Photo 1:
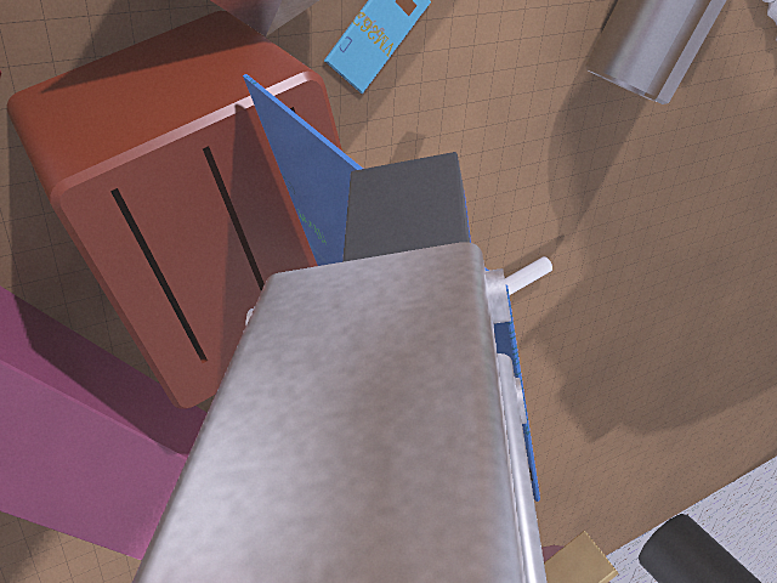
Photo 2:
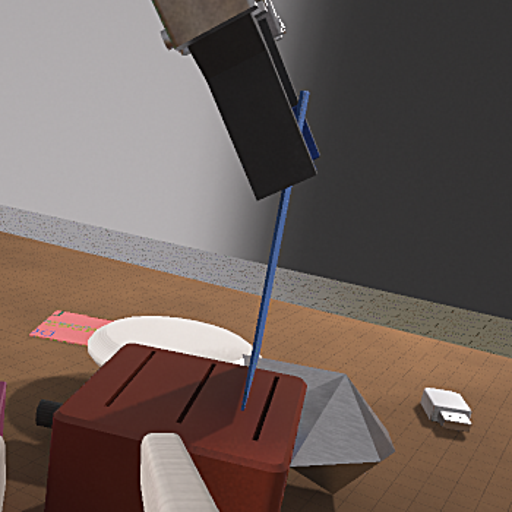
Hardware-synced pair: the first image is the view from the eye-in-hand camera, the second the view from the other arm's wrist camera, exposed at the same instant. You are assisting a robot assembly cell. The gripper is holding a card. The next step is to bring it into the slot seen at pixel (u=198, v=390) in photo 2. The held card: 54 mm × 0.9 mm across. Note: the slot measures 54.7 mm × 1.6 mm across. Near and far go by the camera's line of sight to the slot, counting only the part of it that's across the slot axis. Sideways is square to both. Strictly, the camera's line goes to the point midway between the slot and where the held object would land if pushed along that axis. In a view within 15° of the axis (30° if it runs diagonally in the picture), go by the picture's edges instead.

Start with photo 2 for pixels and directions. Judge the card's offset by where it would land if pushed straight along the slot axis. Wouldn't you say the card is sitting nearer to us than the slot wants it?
No
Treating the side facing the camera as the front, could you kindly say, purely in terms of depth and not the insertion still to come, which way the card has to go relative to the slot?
Toward the front
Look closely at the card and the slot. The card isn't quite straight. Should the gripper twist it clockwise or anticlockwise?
clockwise
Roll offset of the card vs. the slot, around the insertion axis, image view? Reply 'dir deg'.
ccw 2.7
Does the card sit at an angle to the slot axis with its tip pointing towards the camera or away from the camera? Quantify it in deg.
0.0 deg
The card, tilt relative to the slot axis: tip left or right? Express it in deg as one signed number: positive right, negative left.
0.0
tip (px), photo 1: x=285, y=179
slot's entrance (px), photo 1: x=244, y=244
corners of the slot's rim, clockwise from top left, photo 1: x=203, y=151, x=210, y=148, x=278, y=319, x=273, y=322
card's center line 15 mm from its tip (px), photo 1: x=314, y=207
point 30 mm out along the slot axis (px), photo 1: x=299, y=310
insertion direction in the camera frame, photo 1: [-0.52, -0.51, 0.68]
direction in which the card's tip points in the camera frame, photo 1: [-0.52, -0.51, 0.68]
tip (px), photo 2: x=251, y=379
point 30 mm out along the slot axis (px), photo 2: x=213, y=295
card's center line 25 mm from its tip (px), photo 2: x=265, y=303
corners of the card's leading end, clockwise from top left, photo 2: x=256, y=355, x=259, y=355, x=244, y=409, x=241, y=408
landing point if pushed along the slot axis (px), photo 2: x=249, y=386
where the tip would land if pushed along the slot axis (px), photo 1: x=281, y=175
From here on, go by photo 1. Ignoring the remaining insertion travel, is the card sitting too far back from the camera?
No.
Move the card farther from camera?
Yes
